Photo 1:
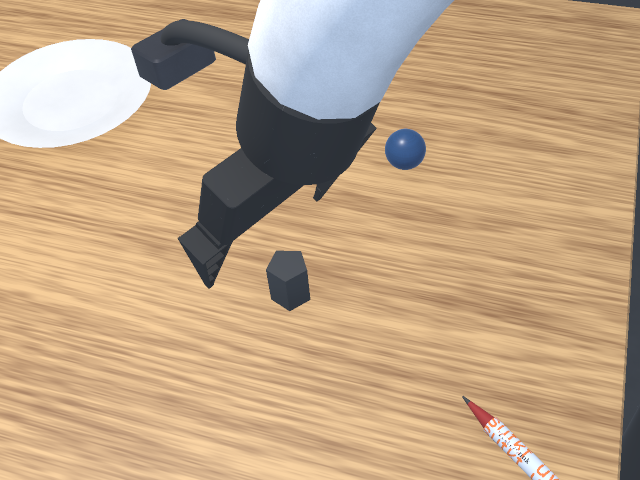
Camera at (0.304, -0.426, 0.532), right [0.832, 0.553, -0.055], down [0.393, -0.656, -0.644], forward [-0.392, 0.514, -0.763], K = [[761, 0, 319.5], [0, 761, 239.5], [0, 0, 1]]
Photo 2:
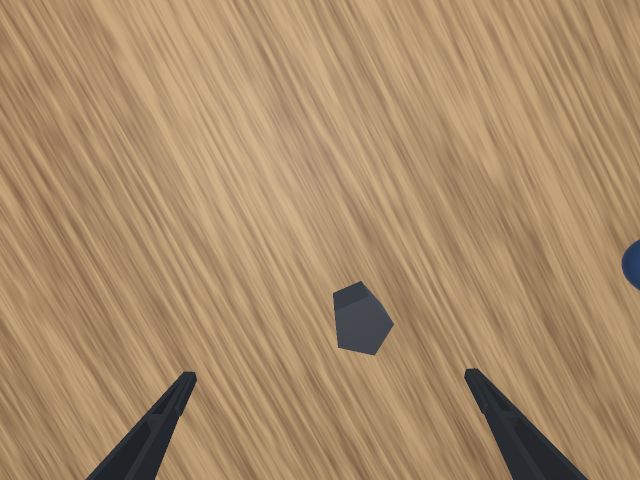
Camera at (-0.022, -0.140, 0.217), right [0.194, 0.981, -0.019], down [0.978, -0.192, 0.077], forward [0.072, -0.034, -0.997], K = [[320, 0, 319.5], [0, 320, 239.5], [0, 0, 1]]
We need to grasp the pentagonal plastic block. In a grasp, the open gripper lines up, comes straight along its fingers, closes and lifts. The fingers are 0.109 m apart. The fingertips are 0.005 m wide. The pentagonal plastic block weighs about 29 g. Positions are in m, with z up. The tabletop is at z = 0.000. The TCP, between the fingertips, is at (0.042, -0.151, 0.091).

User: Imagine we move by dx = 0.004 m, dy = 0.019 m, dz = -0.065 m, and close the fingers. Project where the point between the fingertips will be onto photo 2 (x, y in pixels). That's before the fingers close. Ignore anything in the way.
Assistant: (360, 321)

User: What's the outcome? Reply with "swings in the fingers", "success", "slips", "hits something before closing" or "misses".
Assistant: success

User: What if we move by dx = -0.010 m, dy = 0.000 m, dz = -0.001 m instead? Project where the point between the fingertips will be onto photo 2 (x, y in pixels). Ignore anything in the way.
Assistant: (324, 348)

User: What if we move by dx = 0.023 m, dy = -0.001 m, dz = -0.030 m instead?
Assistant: (335, 388)

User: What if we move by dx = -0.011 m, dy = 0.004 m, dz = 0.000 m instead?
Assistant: (332, 346)

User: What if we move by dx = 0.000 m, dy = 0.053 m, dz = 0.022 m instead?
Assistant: (485, 378)

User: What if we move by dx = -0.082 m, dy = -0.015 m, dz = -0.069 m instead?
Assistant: (277, 194)

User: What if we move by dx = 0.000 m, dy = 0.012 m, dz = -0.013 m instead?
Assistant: (354, 354)

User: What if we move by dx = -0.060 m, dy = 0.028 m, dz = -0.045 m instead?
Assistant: (358, 214)
